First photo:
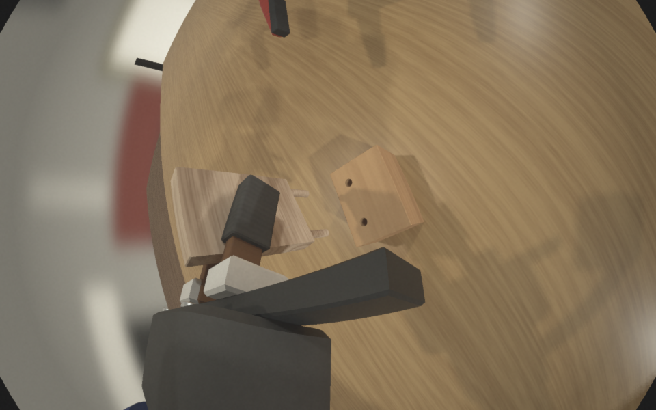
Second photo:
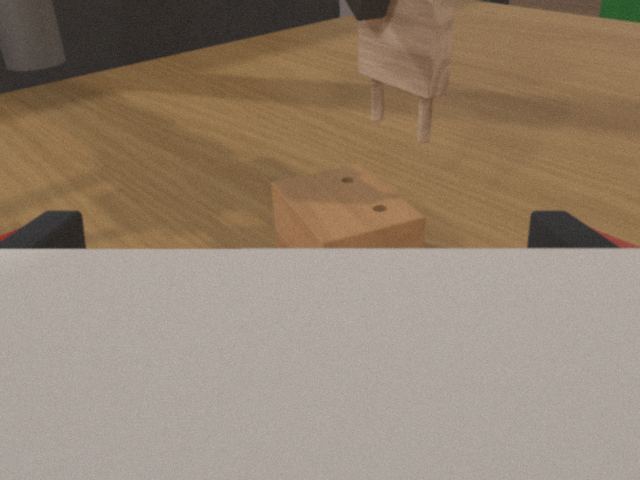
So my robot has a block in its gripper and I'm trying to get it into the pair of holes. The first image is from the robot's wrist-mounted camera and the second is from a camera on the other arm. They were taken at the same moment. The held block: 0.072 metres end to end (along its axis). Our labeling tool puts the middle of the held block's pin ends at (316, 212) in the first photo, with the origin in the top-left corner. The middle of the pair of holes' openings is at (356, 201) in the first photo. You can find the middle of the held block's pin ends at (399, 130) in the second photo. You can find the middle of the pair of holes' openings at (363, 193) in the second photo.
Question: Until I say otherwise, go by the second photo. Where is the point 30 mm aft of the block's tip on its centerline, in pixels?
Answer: (402, 38)
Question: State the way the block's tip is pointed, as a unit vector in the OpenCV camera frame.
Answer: [0.04, 0.86, 0.50]
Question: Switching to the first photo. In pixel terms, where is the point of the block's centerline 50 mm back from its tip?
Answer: (231, 213)
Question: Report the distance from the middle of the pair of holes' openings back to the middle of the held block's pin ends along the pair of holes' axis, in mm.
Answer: 20 mm
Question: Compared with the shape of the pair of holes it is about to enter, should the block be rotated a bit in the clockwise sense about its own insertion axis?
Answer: Yes
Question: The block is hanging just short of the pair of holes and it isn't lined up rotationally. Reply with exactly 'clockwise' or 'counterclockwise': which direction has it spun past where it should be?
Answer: counterclockwise
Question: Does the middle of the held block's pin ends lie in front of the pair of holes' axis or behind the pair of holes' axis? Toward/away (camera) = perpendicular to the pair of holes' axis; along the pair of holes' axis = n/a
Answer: Behind
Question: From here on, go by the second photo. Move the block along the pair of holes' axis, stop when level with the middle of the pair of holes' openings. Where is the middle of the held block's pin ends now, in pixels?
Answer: (398, 184)
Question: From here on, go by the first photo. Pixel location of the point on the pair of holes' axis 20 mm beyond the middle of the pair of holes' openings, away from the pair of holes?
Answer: (335, 200)
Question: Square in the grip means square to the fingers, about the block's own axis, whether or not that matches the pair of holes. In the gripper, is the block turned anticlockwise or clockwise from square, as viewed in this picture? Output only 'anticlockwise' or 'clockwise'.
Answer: anticlockwise
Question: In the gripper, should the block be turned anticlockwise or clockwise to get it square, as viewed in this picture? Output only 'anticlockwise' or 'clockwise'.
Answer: clockwise
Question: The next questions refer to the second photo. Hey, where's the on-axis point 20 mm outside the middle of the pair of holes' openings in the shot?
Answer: (362, 138)
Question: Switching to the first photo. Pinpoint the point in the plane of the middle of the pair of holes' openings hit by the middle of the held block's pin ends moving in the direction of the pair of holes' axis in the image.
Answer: (337, 212)
